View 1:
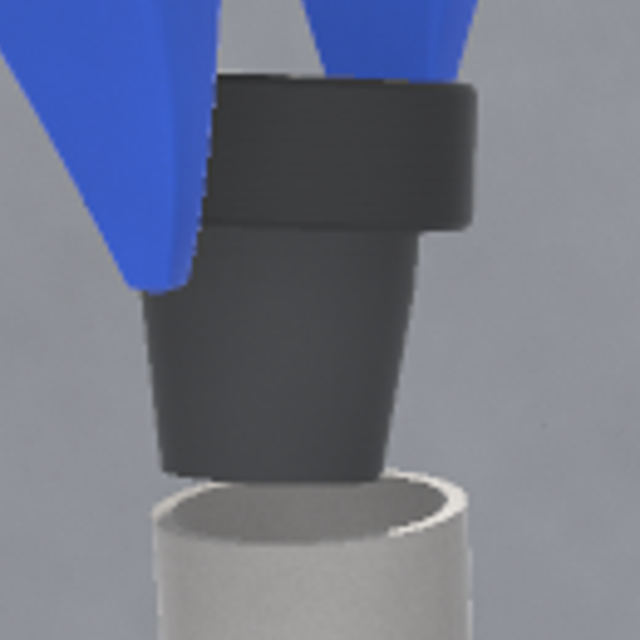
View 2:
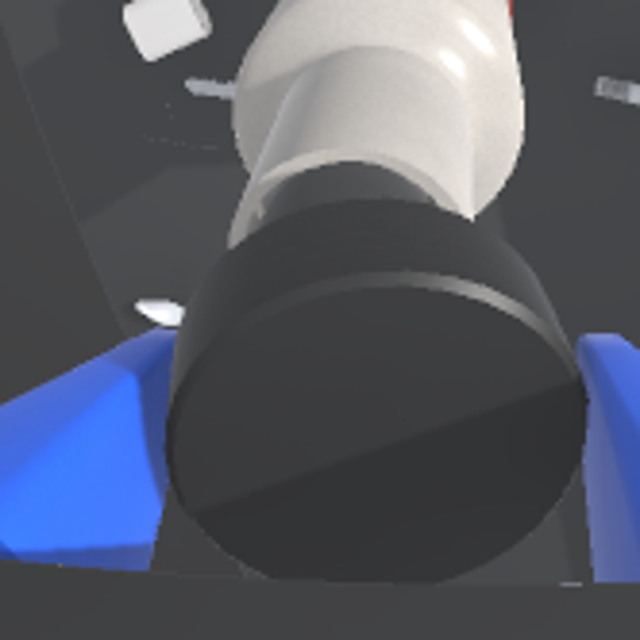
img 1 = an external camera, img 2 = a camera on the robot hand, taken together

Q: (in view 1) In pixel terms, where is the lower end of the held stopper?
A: (271, 474)

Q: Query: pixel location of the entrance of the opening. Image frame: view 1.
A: (308, 506)

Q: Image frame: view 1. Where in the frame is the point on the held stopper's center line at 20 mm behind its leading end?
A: (276, 302)

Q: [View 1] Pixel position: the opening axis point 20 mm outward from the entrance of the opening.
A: (298, 337)

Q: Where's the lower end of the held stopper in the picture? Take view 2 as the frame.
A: (347, 243)

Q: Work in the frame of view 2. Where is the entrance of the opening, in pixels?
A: (350, 261)

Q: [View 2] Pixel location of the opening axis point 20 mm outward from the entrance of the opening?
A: (336, 340)

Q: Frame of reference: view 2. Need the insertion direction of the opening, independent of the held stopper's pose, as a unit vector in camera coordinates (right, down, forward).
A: [-0.07, -0.54, 0.84]

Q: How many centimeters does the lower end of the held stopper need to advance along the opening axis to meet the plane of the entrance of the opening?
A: 0.34 cm

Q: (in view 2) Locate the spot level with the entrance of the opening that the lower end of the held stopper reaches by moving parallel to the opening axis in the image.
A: (349, 231)

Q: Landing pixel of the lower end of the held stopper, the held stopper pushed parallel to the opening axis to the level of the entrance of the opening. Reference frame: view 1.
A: (273, 502)

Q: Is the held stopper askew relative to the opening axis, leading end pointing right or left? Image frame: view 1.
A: Left

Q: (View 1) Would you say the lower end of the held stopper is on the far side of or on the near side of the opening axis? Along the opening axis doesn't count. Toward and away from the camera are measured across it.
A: Far side

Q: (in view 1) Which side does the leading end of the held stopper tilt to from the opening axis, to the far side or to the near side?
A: Near side

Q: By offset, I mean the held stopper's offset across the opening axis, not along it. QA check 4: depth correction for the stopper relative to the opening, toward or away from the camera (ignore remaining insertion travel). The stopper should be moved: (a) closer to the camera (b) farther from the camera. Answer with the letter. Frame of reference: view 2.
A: b

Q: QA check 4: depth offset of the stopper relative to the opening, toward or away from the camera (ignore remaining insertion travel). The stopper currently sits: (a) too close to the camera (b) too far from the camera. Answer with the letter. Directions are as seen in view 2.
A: a

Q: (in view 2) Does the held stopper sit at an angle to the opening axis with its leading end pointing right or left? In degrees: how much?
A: 9° left

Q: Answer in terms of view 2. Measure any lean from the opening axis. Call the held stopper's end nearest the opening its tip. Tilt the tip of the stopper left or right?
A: Right
